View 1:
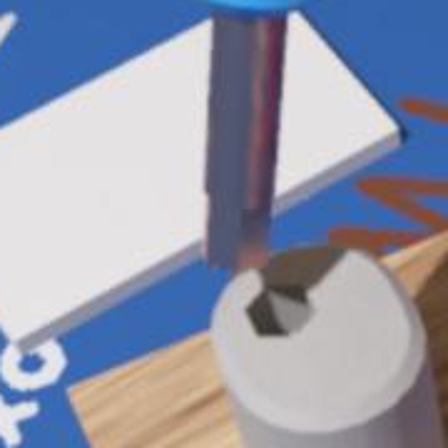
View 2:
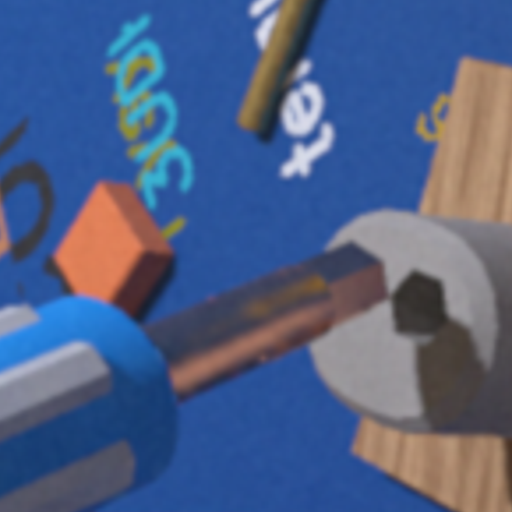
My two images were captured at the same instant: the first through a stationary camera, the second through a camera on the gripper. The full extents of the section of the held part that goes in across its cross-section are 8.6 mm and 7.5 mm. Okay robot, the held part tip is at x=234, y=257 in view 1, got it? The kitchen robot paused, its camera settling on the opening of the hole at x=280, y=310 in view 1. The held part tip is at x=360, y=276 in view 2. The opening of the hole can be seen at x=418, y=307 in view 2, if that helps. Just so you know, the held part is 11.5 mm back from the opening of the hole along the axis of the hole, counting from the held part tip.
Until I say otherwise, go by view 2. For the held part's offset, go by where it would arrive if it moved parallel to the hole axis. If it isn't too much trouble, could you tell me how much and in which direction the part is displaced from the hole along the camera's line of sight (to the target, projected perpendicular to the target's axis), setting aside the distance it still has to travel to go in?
2.3 mm toward the camera

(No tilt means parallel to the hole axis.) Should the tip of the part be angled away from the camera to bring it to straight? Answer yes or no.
no

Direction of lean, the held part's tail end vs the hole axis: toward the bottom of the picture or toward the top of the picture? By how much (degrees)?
20 deg down

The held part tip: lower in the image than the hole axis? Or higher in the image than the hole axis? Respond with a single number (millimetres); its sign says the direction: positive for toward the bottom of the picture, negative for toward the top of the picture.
-3.0

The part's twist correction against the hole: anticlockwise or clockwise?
The twist correction is anticlockwise.

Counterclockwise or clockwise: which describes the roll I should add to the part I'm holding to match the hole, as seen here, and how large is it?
Counterclockwise, 16°.

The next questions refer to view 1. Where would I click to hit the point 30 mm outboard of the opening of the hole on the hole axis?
x=241, y=157

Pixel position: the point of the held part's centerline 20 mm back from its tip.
x=243, y=116

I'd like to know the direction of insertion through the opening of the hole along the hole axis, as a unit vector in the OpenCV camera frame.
[0.03, 0.57, 0.82]

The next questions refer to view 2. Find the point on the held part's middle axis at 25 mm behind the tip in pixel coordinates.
x=206, y=345

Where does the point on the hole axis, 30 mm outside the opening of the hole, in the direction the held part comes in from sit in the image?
x=213, y=291

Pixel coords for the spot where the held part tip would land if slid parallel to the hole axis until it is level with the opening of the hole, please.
x=436, y=282

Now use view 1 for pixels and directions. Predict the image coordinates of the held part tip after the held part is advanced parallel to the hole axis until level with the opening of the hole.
x=249, y=312

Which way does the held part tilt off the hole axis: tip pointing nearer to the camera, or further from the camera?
Nearer

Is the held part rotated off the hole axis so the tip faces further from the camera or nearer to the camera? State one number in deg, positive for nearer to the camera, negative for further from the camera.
+15
